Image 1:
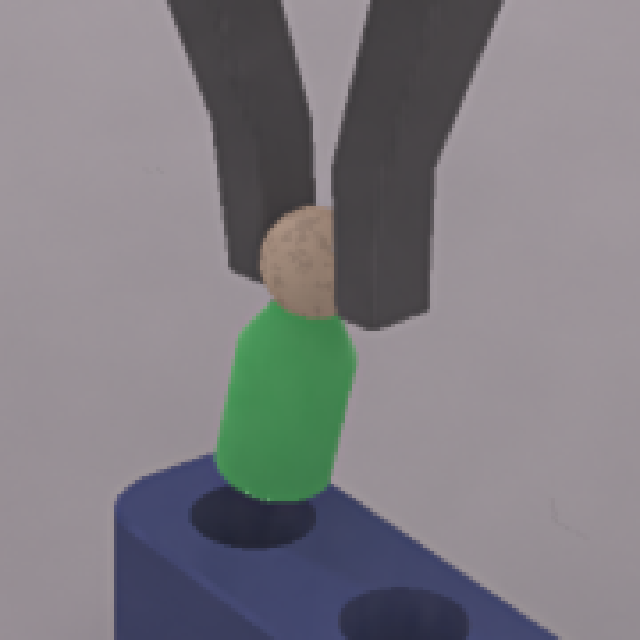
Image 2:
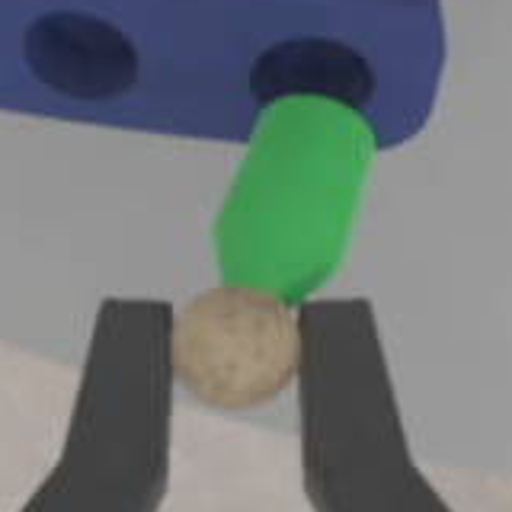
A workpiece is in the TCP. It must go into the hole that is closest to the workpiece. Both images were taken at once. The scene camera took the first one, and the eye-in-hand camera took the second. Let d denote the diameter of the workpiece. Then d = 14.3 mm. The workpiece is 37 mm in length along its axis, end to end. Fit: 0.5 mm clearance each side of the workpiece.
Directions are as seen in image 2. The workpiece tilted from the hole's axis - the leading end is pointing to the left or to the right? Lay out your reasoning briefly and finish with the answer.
Leading end at (317, 135)
30 mm back along its center line: (237, 343)
If it were straight, that would be at (304, 353)
The difference has a component of 67.4 px to the left
At about 10.41 px/mm, that's 67.4 / 10.41 = 6.5 mm
Its tail end leans asin(6.5 / 30) = 13° that way, so its leading end points to the right
So: Right

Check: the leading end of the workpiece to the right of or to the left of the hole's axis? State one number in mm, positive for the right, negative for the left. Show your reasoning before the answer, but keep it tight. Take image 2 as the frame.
Leading end at (317, 135), hole at (311, 83)
Gap along the axis ≈ 5.1 mm
Pushed straight in, it lands at (318, 105)
Its miss has a component of 8.1 px to the right
Scale that way ≈ 8.15 px/mm
Offset = 8.1 / 8.15 = 1.0 mm
So: 1.0

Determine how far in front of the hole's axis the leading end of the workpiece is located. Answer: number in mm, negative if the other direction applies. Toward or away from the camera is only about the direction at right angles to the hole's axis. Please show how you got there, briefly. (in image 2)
Image 2: leading end at (317, 135), hole at (311, 83)
Image 1: leading end at (273, 465), hole at (253, 515)
Let g be the gap along the axis, d the offset away from image 2's camera, and s the offset to the right in image 2
s ≈ 1.0 mm
In image 2 it looks 6.3 mm out along the axis: 0.7 g + 0.71 d = 6.3
In image 1 it looks 2.2 mm across the axis (right is positive): 0.76 d - 0.65 s = 2.2
Solving: g = 5.2 mm, d = 3.8 mm
So: -3.8

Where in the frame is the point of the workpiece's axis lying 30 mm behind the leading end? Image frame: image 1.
(315, 266)

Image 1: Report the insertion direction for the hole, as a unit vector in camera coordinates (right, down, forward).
[-0.05, 0.87, 0.50]

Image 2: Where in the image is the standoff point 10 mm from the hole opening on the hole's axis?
(308, 143)

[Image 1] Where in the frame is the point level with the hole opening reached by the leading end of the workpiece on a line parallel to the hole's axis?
(272, 502)

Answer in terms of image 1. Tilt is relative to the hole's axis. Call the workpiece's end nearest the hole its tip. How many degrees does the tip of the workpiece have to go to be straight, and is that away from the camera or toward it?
10°, toward the camera

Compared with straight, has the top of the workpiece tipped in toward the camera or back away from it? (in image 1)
It has tipped 10 degrees in toward the camera.

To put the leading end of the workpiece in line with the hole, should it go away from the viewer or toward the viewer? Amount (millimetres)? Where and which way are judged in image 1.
Toward, 3.3 mm

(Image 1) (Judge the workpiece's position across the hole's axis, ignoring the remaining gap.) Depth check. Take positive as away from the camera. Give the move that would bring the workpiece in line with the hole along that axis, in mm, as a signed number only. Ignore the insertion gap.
-3.3
